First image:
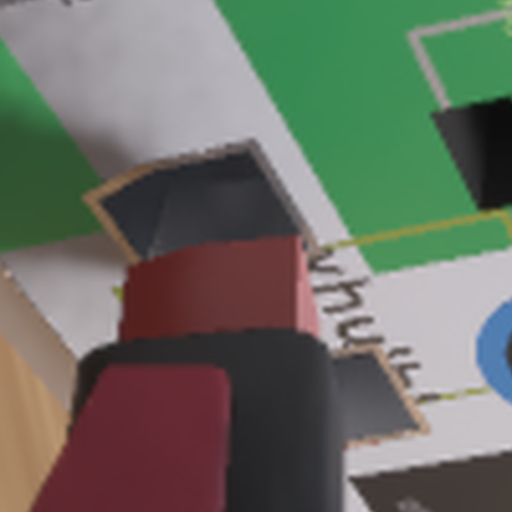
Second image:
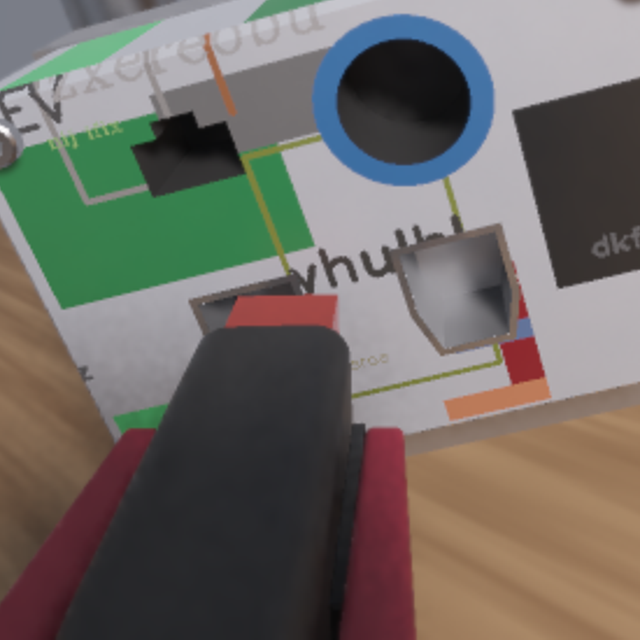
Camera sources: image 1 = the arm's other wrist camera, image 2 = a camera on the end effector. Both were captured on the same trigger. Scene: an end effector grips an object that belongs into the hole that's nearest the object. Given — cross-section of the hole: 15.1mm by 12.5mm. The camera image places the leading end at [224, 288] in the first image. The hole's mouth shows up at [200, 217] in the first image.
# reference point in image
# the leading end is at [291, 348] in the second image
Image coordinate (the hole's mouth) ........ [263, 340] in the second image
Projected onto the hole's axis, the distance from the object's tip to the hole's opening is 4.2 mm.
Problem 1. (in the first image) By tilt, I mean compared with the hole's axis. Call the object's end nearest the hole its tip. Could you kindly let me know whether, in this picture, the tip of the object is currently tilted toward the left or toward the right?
The tip is tilted toward the left.

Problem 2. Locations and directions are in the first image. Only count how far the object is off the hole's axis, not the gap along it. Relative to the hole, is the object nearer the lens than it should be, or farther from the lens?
Farther

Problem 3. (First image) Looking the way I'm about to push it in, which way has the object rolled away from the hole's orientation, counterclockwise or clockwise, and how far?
Clockwise, 15°.

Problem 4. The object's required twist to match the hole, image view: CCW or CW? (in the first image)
CCW
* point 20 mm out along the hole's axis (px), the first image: [149, 403]
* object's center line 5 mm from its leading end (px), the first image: [221, 333]
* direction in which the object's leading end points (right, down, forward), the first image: [-0.11, -0.71, 0.70]
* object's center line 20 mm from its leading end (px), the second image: [260, 462]
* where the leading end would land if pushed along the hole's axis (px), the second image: [296, 327]
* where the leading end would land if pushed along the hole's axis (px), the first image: [233, 252]

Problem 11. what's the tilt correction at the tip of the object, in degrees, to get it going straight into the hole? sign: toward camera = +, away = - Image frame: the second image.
+7°

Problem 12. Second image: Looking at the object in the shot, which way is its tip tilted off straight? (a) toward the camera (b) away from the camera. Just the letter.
b

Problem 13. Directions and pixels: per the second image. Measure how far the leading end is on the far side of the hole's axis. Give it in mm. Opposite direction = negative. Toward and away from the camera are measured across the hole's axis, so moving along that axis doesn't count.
-3.3

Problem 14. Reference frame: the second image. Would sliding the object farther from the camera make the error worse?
No
